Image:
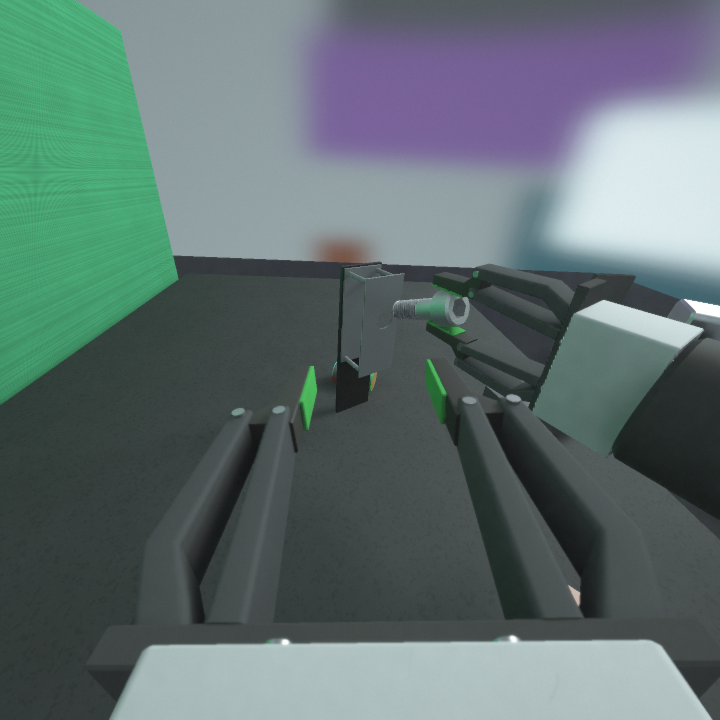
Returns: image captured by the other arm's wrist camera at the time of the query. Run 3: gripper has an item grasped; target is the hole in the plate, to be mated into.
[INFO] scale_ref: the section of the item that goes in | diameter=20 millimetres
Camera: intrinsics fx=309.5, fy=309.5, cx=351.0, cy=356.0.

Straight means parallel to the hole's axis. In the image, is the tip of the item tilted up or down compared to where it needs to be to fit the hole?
down
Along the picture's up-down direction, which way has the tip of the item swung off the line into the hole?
Downward
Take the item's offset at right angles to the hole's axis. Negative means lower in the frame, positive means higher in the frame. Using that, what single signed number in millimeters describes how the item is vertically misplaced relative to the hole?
+15.4 mm
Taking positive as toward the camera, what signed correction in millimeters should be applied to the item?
-5.5 mm
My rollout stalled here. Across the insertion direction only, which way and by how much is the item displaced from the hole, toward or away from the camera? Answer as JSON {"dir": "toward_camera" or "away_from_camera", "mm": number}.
{"dir": "toward_camera", "mm": 5.5}
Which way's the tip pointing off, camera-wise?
Away from the camera.
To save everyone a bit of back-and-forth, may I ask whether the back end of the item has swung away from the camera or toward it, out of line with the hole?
Toward
